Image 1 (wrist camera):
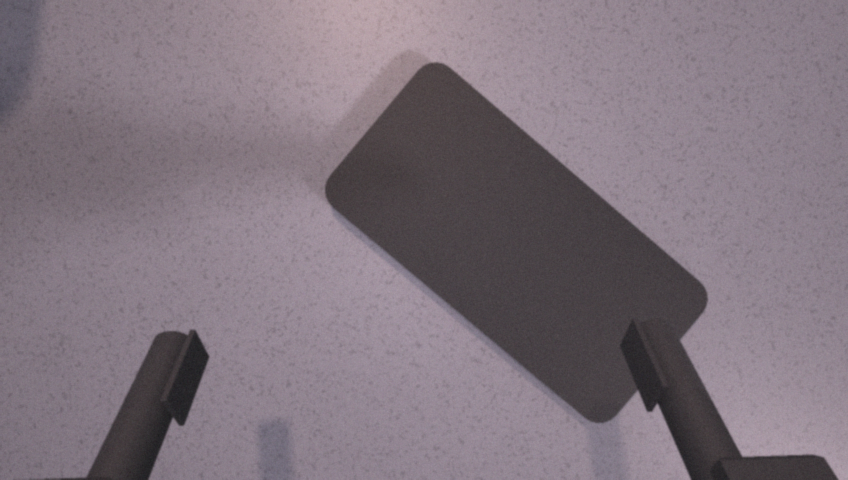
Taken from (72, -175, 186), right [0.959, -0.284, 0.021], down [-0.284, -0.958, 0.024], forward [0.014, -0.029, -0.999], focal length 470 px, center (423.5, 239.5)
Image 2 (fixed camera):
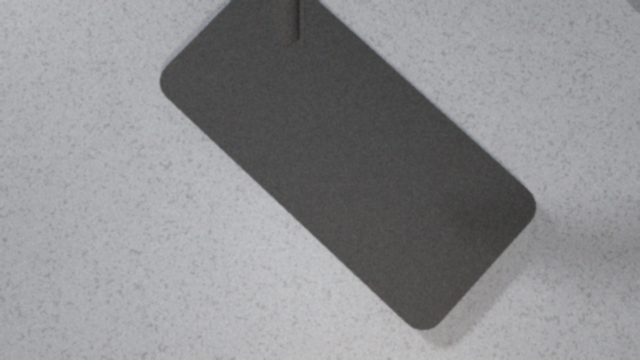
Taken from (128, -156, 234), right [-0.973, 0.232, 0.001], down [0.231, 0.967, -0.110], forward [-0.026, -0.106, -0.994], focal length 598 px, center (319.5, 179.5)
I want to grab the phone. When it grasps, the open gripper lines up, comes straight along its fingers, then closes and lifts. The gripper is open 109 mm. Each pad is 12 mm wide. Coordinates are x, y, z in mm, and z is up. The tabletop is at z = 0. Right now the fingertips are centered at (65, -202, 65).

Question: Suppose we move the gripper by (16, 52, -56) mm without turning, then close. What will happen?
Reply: A finger hits the phone on the way in.
